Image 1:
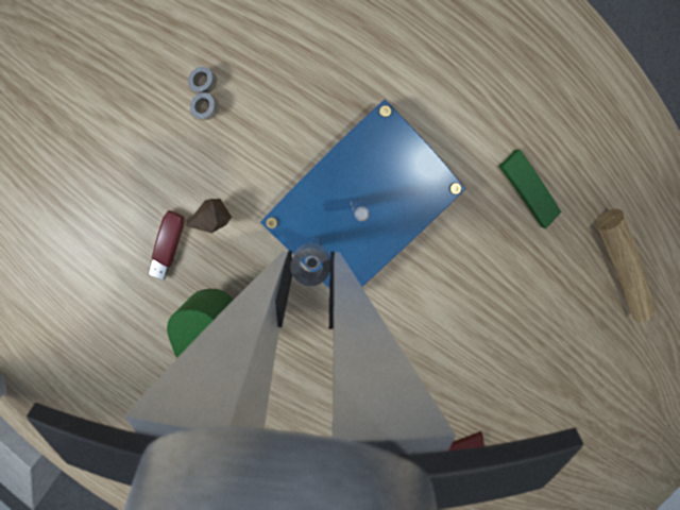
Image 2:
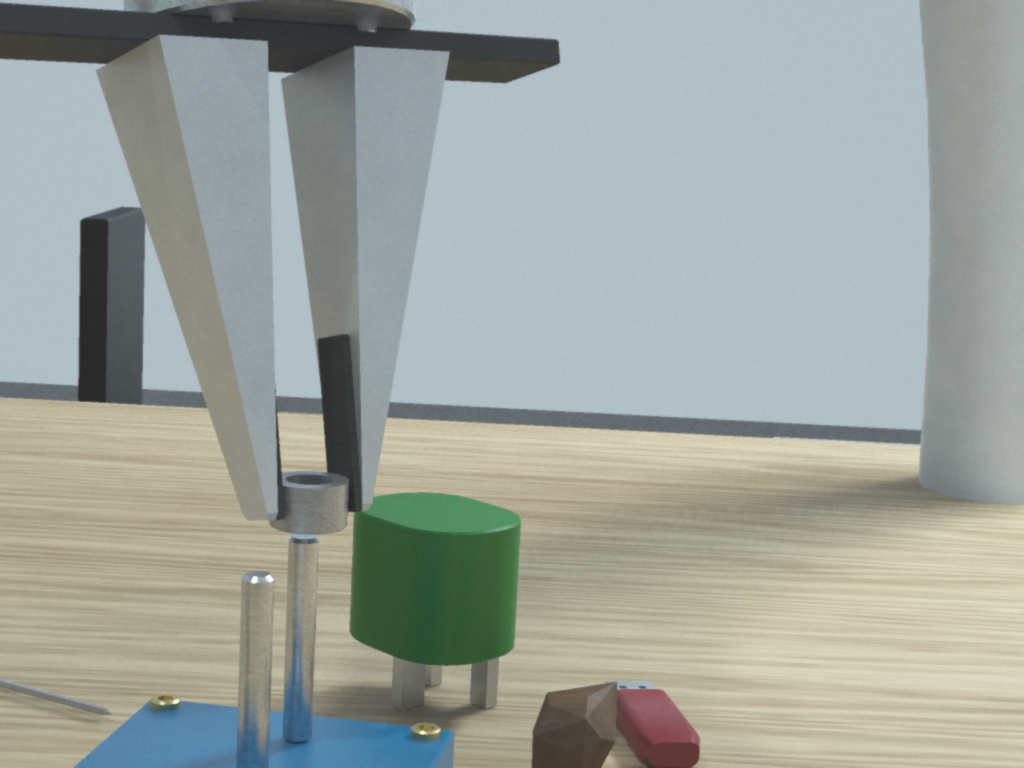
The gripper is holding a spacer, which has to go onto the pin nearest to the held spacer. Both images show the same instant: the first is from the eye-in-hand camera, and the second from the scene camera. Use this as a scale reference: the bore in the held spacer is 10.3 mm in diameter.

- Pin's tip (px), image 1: x=312, y=262
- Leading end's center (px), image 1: x=311, y=261
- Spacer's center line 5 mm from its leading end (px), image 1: x=310, y=264
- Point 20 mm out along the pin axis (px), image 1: x=309, y=276
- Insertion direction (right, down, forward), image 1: [-0.01, -0.26, 0.97]
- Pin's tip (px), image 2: x=303, y=536
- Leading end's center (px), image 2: x=308, y=524
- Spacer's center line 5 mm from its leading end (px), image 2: x=308, y=502
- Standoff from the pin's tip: 2.9 mm
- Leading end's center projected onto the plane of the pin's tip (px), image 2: x=307, y=538
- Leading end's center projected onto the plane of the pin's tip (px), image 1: x=312, y=259

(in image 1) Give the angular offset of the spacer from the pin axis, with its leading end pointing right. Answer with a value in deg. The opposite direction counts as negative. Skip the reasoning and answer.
0

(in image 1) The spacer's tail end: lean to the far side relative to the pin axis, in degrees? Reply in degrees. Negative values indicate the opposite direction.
0

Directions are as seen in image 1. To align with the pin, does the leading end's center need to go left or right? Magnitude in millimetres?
Right, 0.4 mm

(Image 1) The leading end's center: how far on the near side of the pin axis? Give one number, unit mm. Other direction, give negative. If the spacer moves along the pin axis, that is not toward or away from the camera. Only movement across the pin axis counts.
1.6

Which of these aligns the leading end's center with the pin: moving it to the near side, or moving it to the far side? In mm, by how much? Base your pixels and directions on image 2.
Far side, 1.4 mm

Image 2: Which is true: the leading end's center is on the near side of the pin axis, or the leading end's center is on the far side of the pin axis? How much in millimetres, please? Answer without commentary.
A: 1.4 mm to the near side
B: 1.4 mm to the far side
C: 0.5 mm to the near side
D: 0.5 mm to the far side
A
